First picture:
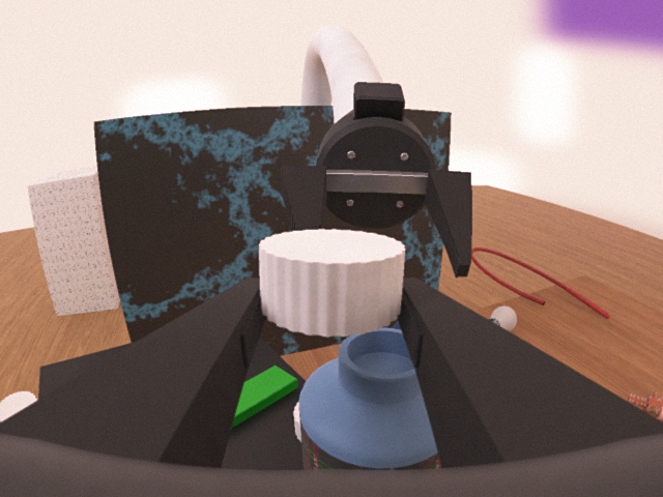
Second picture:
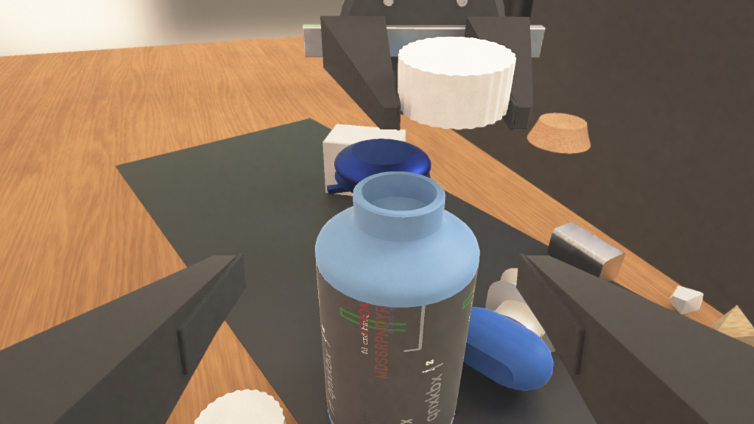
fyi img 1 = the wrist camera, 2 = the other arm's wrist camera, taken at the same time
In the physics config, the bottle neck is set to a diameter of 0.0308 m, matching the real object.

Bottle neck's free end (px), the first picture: (385, 350)
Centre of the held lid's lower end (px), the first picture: (330, 305)
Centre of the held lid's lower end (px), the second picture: (451, 104)
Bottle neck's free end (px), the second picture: (399, 191)
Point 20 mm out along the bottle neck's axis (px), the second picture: (401, 134)
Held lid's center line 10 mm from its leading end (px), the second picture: (454, 74)
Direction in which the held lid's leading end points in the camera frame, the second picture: [0.01, 0.79, 0.61]
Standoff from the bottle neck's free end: 25 mm
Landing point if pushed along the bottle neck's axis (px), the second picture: (445, 171)
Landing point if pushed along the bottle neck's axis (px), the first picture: (331, 379)
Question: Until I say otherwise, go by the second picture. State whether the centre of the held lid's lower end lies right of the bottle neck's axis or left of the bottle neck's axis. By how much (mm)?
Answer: 15 mm right
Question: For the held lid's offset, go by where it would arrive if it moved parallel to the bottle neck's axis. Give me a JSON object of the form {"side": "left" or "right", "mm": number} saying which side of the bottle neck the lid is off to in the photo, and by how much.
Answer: {"side": "right", "mm": 15}
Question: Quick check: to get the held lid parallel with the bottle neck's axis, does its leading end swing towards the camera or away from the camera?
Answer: Towards
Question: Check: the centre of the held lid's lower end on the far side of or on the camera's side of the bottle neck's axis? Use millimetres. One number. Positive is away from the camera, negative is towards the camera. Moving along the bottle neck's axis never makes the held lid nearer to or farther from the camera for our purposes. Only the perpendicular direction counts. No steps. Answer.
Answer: +17
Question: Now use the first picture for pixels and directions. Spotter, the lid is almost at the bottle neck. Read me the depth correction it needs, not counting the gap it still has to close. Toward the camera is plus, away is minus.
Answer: -16 mm
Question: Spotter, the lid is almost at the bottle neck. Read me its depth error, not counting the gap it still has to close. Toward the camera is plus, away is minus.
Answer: +16 mm
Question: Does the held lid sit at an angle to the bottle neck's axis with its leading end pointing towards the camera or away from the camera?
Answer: Towards
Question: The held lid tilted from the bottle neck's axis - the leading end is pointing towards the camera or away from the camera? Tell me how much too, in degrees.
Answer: 5.5° towards
